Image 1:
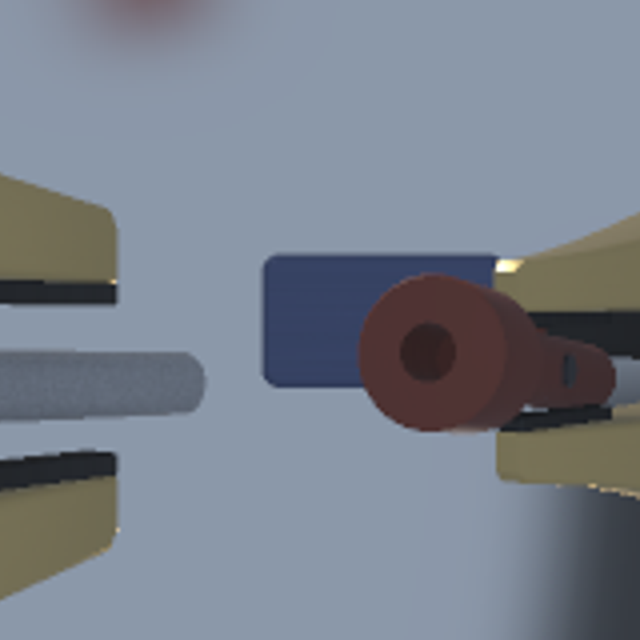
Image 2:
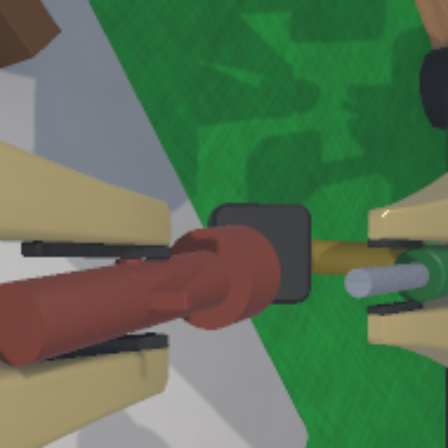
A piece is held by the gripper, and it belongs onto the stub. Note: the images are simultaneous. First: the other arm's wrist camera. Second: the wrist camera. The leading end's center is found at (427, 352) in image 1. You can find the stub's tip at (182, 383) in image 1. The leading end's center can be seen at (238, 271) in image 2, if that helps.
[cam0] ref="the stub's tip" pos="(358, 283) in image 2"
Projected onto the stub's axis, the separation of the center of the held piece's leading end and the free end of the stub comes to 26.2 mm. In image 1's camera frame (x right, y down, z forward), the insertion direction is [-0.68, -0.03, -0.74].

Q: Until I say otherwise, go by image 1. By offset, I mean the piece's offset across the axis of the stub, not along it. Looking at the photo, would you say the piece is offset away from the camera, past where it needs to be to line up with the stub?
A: No
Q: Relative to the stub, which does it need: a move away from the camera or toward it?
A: away
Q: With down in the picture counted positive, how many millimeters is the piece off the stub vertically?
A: -3 mm
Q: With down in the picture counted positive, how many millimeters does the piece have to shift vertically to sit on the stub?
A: 3 mm
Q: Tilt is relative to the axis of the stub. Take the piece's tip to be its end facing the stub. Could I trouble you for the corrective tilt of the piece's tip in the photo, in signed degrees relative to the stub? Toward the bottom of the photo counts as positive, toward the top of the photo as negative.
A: +3.4°
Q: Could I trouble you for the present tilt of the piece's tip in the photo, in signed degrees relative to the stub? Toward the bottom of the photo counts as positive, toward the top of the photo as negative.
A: -3.4°
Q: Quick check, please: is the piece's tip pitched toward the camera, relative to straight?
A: Yes
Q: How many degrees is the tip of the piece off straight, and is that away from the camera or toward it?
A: 7.5°, toward the camera
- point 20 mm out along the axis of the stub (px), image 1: (313, 380)
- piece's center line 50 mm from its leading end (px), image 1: (577, 376)
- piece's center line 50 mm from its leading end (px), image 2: (26, 321)
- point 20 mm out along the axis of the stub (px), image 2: (306, 289)
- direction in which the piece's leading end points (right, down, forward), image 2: [0.51, -0.10, 0.86]
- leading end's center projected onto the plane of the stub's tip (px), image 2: (313, 265)
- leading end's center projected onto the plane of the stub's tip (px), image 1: (266, 350)
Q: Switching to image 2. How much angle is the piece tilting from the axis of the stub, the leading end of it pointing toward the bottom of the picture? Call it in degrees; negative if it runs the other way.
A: -4.4
